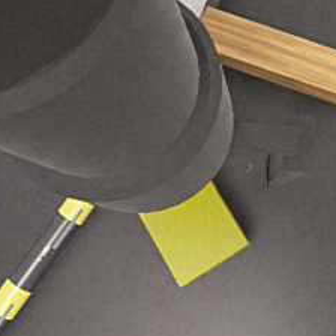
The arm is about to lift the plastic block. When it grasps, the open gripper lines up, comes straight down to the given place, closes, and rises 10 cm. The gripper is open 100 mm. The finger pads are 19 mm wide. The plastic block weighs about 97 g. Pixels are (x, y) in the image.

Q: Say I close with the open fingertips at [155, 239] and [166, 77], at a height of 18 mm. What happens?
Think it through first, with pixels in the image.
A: Way in: a finger hits the plastic block at [163, 241].
Answer: A finger hits the plastic block on the way in.
